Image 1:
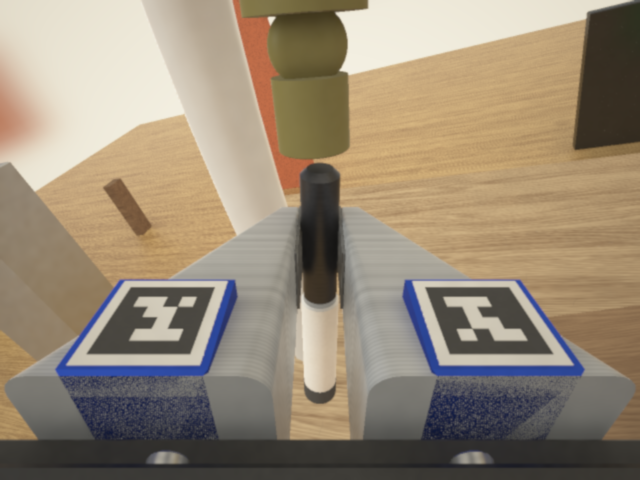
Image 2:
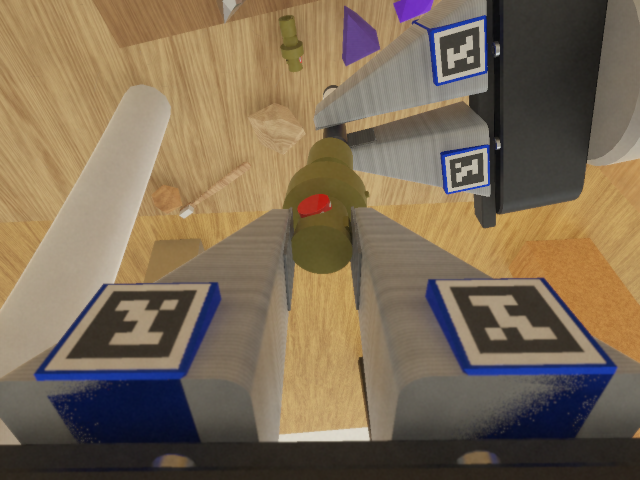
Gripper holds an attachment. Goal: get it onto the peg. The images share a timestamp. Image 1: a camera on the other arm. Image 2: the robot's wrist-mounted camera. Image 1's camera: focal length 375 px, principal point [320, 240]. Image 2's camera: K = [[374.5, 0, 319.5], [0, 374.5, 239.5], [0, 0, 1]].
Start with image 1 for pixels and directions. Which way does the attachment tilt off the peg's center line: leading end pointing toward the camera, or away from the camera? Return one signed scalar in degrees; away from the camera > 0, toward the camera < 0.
-4
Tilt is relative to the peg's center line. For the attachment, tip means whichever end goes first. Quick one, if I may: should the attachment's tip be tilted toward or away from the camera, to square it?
Away
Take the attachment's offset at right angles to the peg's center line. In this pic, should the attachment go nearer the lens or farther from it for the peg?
Nearer
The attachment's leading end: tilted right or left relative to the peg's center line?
right
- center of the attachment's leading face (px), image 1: [314, 148]
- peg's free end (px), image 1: [319, 167]
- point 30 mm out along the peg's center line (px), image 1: [319, 16]
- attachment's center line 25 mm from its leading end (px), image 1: [305, 22]
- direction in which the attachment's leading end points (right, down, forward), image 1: [0.06, 0.86, 0.50]
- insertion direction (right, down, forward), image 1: [0.00, 0.83, 0.56]
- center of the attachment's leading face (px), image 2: [330, 158]
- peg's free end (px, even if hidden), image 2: [335, 150]
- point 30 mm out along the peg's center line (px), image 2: [337, 185]
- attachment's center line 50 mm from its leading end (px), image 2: [321, 245]
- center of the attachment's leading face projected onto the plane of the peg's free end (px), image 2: [330, 154]
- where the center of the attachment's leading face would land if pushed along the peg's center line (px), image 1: [314, 163]
